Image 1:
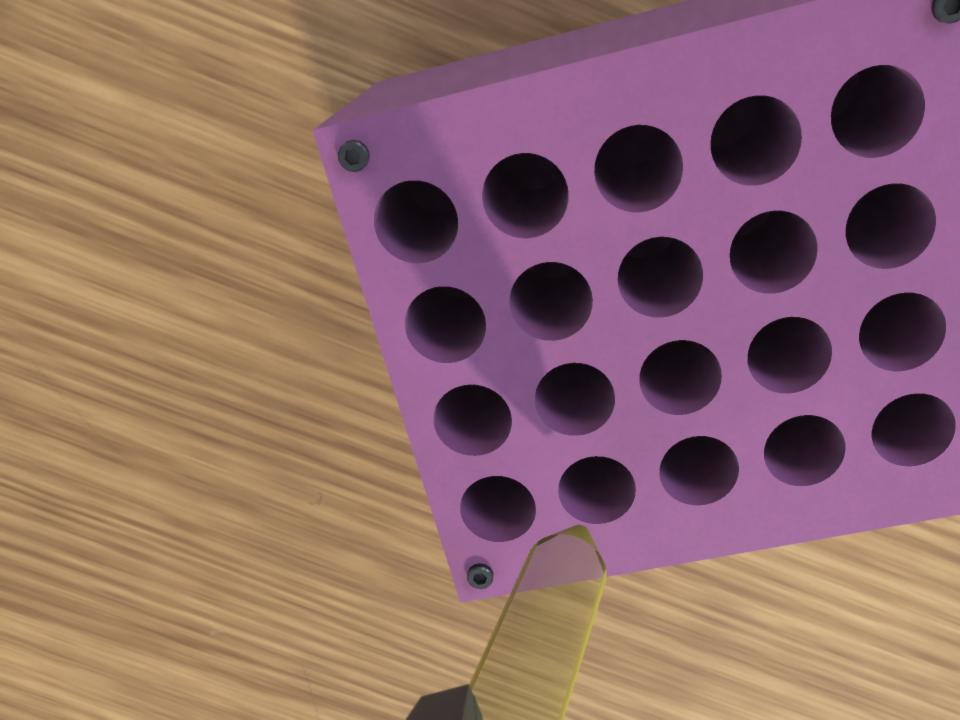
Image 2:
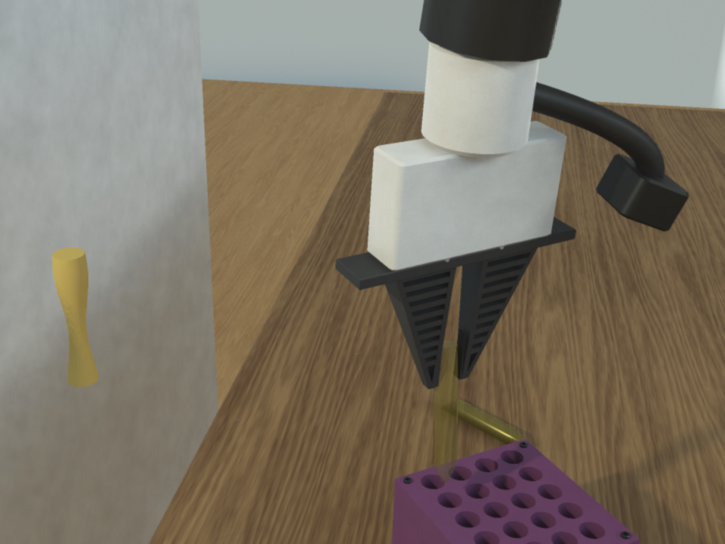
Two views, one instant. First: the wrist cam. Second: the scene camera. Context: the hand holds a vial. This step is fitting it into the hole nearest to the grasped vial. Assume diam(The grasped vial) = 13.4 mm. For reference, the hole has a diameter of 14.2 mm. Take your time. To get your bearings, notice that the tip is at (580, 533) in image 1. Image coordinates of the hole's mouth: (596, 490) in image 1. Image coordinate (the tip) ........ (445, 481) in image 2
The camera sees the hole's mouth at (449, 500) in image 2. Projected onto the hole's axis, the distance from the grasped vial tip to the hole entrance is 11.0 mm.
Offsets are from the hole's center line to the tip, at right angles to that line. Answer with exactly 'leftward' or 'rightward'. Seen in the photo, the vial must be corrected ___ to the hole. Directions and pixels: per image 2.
rightward
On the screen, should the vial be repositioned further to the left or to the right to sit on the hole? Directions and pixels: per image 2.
It should be repositioned further to the right.
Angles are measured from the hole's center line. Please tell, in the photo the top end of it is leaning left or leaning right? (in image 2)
left
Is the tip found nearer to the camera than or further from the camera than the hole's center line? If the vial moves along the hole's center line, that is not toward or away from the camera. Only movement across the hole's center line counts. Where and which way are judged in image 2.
further
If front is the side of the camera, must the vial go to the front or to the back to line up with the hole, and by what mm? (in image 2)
To the front, 2.2 mm.
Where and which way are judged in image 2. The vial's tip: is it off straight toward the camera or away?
Toward, by 12°.
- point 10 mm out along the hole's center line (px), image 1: (599, 519)
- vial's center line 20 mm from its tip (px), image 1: (555, 597)
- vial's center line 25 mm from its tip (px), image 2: (445, 439)
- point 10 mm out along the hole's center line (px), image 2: (450, 485)
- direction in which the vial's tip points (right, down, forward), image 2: [0.02, 0.98, 0.21]
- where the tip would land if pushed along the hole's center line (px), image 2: (444, 497)
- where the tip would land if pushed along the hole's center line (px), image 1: (578, 501)
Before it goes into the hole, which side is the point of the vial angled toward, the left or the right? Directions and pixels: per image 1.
It's angled toward the right.
